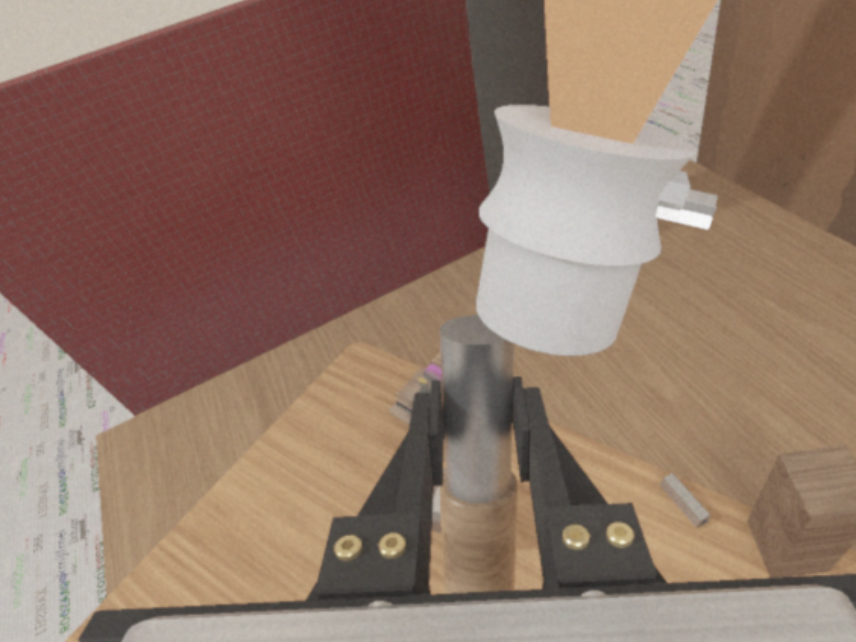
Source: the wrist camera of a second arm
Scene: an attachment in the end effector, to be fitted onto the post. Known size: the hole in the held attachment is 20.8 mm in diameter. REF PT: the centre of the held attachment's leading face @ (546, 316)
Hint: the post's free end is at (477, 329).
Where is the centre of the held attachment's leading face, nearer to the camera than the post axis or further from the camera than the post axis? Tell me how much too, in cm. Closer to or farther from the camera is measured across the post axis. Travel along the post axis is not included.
Nearer, 3.85 cm
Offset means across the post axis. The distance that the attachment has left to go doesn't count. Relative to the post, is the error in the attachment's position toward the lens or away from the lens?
Toward the lens
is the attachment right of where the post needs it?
yes
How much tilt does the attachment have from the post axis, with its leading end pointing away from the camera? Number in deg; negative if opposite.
6.9
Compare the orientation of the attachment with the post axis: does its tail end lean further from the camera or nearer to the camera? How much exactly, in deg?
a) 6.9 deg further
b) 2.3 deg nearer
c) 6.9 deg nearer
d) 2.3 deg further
c
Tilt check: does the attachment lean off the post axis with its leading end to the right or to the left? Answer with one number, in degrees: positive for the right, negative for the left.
-9.6
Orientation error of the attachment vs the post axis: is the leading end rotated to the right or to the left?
Left
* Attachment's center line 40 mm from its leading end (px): (606, 81)
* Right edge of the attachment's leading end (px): (615, 327)
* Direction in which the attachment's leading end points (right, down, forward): [-0.15, 0.82, 0.55]
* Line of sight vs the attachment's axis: 62.6 deg
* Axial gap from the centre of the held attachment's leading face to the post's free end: 1.92 cm
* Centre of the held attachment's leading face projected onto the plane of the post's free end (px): (541, 404)
